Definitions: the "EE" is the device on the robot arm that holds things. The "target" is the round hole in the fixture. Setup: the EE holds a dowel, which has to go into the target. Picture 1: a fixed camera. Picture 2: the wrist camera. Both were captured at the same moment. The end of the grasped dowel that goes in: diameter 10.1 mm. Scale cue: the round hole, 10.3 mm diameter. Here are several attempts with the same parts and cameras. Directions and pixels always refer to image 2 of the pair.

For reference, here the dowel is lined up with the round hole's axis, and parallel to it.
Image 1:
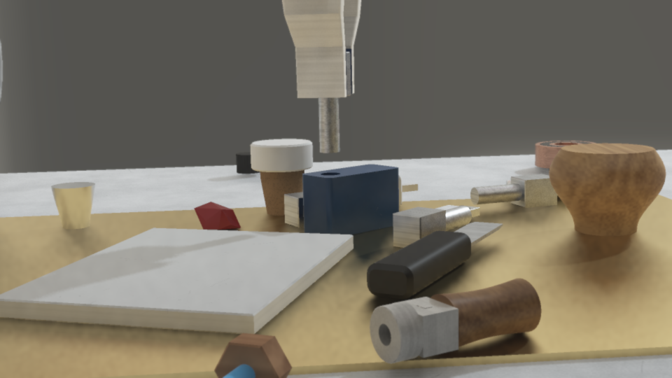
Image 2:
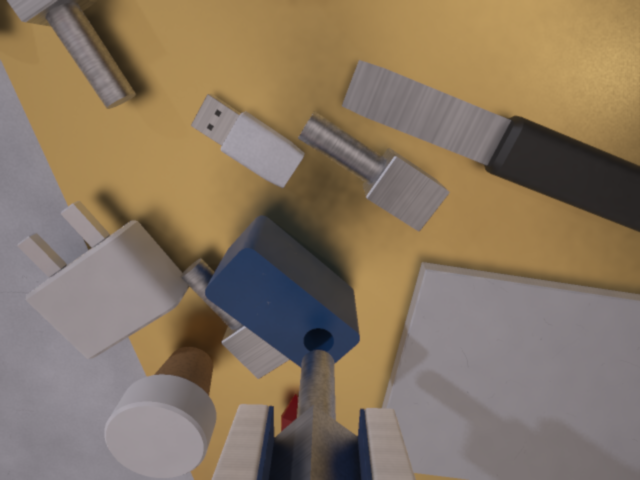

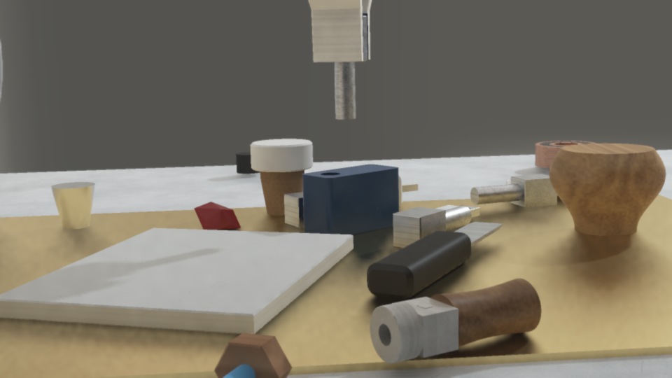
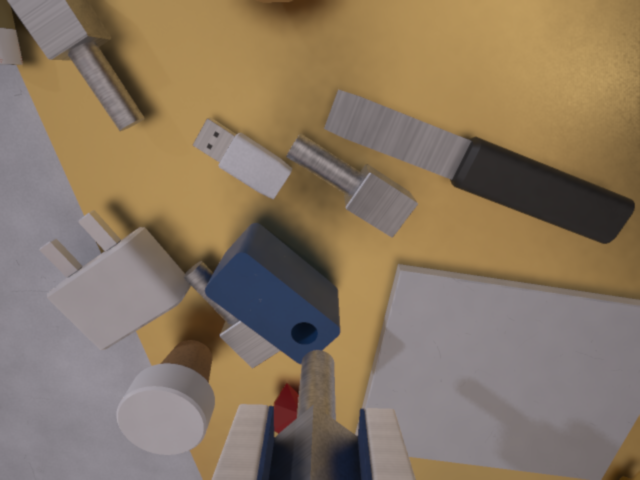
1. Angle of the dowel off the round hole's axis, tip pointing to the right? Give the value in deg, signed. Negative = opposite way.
0
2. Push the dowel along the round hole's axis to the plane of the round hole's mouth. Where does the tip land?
(319, 312)

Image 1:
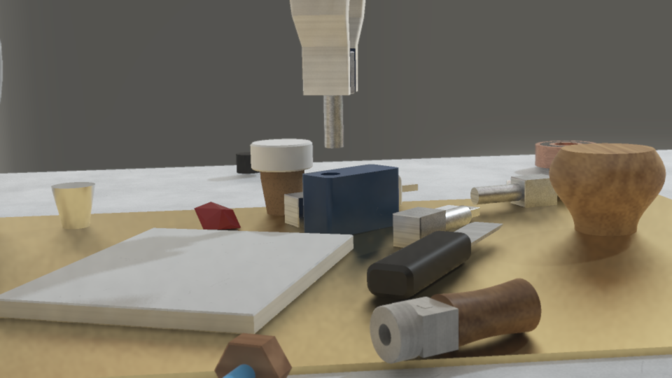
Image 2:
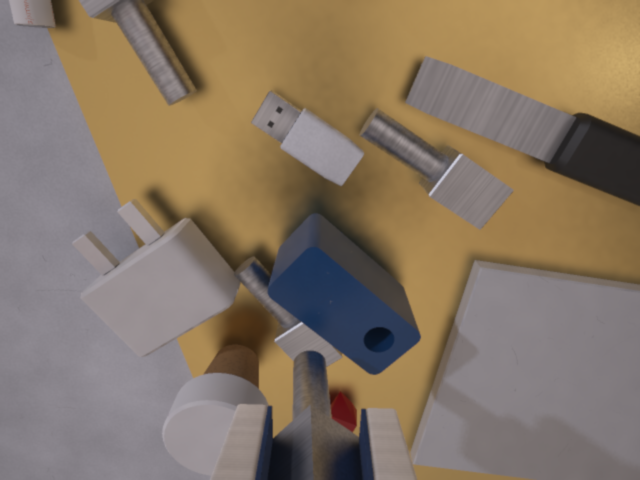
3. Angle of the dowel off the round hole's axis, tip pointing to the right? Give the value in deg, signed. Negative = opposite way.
-4
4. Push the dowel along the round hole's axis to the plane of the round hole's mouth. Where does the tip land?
(311, 340)

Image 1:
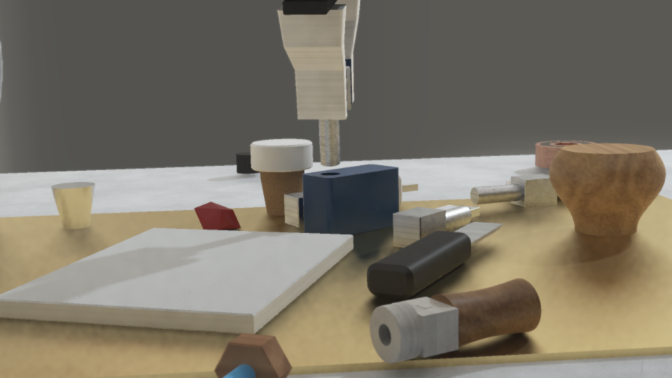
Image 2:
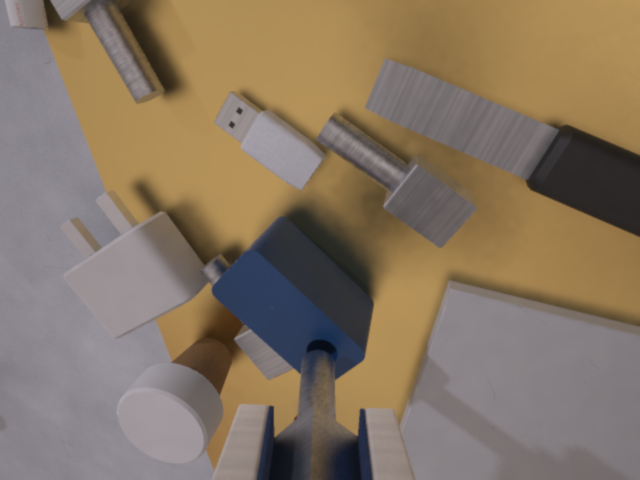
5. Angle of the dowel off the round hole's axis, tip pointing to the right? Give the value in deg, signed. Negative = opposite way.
-11
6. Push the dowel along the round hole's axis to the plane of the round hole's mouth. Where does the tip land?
(321, 352)

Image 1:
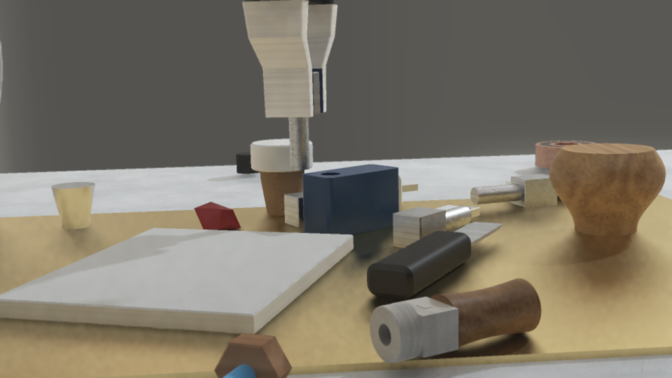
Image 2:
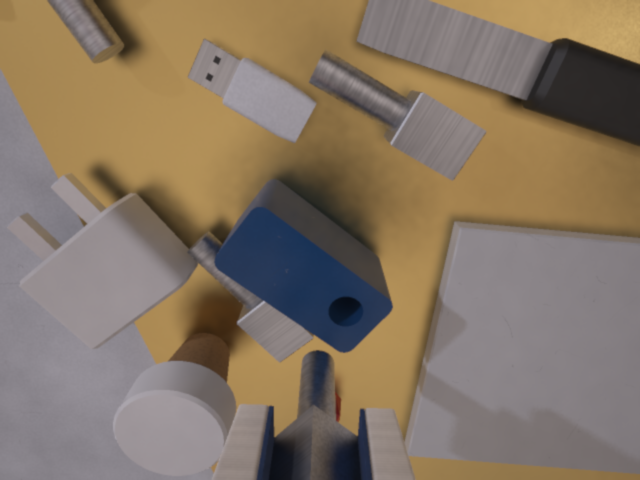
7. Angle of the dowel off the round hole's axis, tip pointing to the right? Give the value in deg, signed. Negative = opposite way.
0
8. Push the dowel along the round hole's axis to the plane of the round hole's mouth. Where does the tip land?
(318, 360)

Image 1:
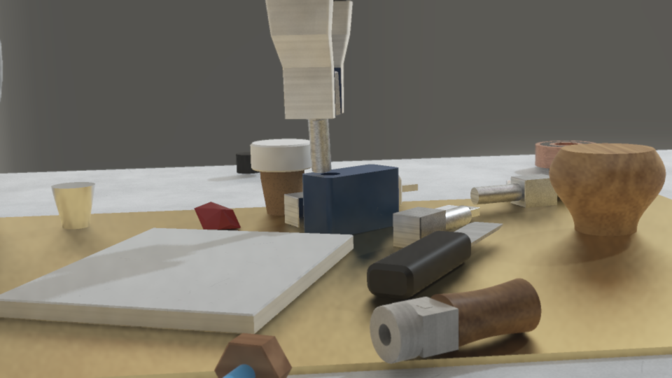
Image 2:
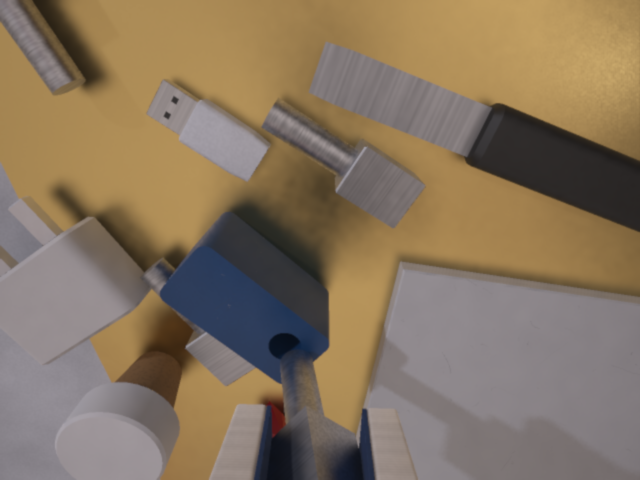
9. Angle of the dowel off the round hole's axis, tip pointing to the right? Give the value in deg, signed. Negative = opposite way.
-10
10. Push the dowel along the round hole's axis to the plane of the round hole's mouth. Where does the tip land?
(296, 357)
